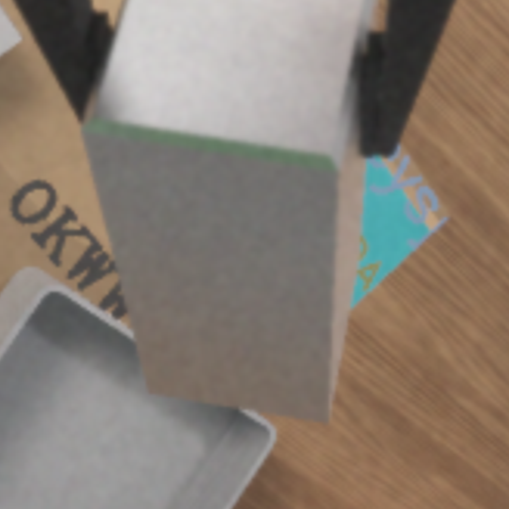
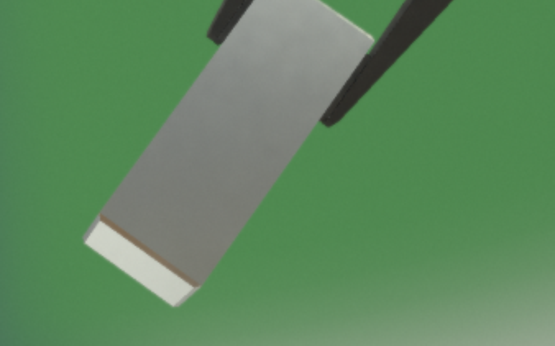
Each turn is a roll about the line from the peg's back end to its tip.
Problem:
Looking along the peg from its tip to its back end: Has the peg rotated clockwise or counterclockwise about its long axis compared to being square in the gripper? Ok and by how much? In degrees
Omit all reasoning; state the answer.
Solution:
Counterclockwise, 6°

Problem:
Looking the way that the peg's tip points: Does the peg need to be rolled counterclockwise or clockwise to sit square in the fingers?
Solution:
Counterclockwise

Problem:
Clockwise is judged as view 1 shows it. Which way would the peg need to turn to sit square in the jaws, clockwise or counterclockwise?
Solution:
Counterclockwise

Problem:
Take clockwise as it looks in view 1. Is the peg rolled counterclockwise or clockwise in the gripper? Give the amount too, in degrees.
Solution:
Clockwise, 6°
